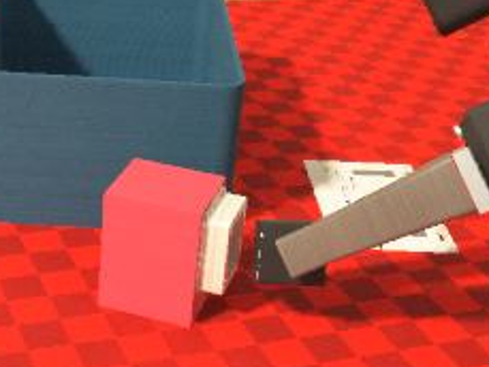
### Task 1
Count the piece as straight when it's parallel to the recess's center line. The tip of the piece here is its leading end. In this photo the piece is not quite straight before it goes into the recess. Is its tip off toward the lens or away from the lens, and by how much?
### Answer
Toward the lens, 16.4°
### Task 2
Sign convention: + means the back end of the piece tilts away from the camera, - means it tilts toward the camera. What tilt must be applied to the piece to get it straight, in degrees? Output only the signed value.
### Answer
-16.4
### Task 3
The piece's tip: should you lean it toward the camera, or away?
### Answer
away
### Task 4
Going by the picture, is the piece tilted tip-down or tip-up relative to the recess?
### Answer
tip-down
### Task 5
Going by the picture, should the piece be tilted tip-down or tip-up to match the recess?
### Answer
tip-up
